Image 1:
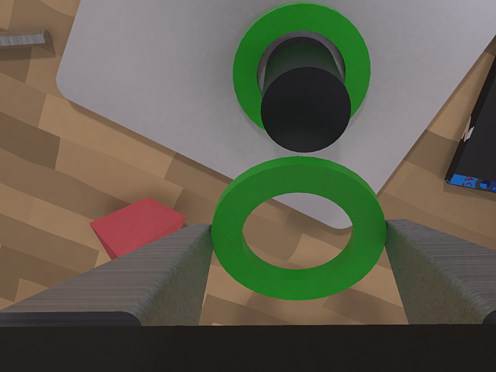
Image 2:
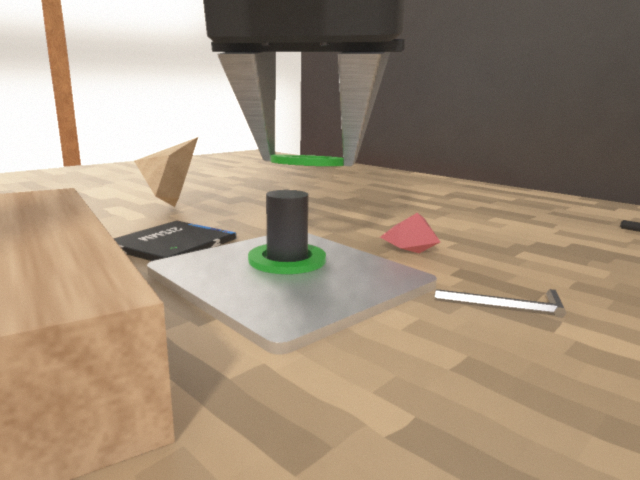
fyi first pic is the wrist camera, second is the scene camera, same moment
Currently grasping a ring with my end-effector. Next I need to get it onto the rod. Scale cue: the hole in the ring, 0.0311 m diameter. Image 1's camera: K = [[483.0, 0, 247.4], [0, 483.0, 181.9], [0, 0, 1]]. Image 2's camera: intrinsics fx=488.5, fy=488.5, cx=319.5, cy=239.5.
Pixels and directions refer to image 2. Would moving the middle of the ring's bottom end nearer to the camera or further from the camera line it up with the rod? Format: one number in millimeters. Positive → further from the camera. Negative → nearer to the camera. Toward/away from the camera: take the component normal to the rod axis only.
-27.3
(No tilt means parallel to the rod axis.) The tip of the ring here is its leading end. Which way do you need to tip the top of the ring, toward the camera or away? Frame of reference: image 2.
toward
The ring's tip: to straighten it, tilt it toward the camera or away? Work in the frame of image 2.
Away, by 5°.
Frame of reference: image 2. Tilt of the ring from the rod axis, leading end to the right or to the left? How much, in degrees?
left, 2°
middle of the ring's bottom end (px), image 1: [297, 228]
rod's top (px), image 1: [305, 111]
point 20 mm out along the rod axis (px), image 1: [309, 138]
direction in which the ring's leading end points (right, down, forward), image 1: [0.05, -0.54, 0.84]
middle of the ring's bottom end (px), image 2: [308, 163]
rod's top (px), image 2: [287, 193]
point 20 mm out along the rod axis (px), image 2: [287, 160]
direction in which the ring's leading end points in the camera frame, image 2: [-0.05, 0.98, 0.20]
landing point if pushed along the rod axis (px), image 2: [307, 185]
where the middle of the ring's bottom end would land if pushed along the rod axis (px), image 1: [295, 204]
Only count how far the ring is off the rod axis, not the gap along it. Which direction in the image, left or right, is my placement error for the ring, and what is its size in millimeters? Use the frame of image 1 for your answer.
Left, 5.1 mm
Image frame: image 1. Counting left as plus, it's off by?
5.1 mm
